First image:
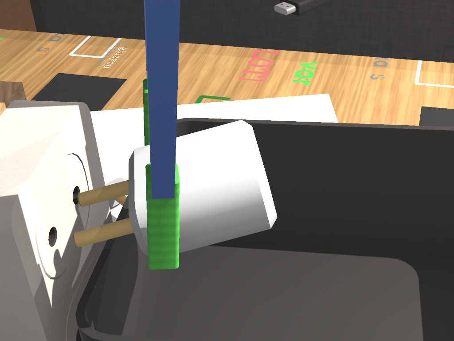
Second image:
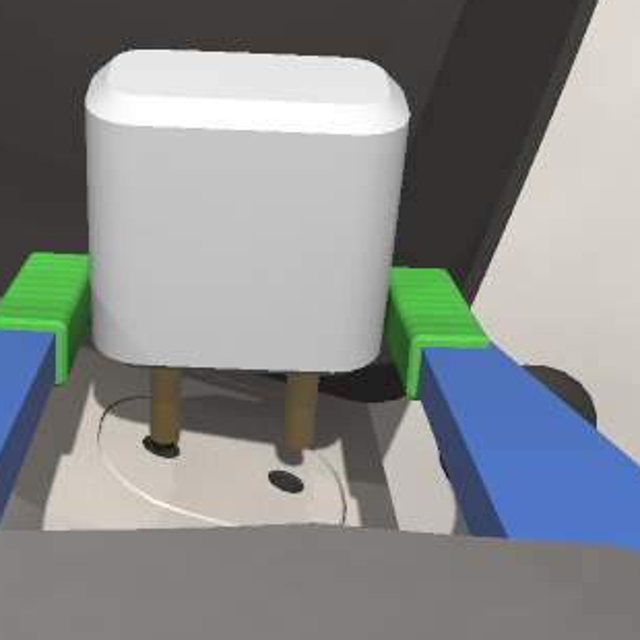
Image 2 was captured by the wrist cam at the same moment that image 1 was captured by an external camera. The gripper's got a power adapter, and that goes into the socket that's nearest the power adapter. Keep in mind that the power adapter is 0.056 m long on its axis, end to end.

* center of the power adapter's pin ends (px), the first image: (77, 219)
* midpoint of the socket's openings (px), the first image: (65, 215)
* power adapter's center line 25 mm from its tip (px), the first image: (159, 197)
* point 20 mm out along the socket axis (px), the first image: (130, 219)
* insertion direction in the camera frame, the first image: [-0.98, -0.05, 0.18]
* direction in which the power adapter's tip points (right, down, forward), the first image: [-0.97, 0.26, 0.04]
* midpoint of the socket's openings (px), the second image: (224, 464)
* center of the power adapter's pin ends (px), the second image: (231, 439)
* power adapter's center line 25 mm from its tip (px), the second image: (238, 296)
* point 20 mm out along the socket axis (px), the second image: (271, 347)
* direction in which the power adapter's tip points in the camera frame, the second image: [-0.04, 0.88, 0.47]
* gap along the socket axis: 3 mm
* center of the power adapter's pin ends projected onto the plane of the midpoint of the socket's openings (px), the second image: (223, 458)
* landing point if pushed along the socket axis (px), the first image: (66, 218)
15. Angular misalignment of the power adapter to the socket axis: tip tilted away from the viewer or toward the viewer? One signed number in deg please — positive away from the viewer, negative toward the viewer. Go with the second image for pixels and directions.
14
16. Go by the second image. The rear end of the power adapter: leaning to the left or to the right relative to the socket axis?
left
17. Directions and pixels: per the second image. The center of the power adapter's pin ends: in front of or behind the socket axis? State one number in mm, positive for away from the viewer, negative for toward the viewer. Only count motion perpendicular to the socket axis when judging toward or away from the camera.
1
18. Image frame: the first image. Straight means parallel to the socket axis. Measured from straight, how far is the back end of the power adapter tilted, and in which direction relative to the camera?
6°, away from the camera
